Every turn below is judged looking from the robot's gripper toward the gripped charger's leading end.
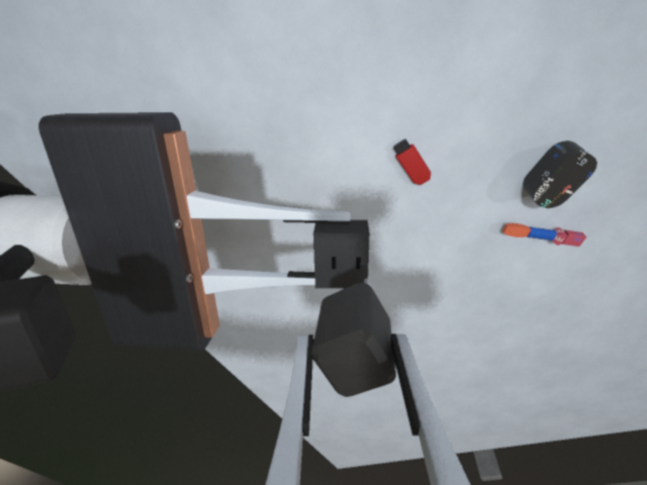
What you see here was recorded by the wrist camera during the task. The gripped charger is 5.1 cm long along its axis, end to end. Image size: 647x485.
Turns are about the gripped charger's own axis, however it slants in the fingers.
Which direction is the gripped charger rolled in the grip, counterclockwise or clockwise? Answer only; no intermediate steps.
counterclockwise
